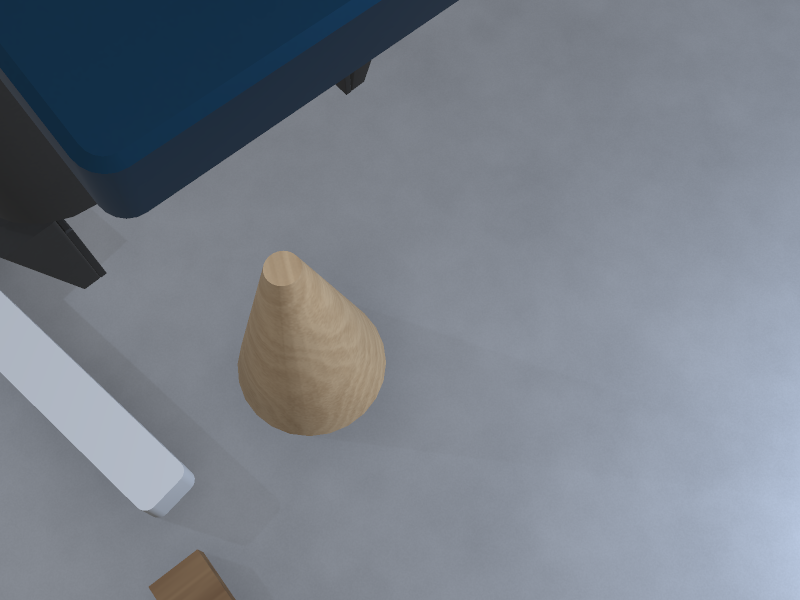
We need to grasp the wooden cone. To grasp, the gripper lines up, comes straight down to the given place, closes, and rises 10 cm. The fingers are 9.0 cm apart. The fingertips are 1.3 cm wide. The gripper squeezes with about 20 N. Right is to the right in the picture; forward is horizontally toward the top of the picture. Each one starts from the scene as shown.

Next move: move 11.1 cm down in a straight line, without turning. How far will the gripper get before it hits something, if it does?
About 9.2 cm

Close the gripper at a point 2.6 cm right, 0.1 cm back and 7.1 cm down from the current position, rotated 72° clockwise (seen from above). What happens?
A finger catches its edge, and pushes it aside.

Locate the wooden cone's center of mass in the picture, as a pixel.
(304, 339)

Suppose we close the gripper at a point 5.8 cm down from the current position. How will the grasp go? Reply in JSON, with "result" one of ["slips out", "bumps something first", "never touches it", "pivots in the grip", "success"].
{"result": "never touches it"}

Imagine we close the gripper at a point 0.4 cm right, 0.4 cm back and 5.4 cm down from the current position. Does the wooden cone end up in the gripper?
No.

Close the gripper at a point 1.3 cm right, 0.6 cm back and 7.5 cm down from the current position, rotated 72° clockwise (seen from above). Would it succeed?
Yes.

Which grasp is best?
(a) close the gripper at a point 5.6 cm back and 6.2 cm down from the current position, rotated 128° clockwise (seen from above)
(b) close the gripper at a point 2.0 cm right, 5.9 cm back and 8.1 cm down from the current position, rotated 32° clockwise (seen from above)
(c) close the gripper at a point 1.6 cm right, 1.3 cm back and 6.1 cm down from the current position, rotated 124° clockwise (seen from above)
(c)

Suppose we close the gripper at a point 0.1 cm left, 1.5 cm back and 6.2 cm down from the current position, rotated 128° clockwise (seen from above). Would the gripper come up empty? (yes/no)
yes
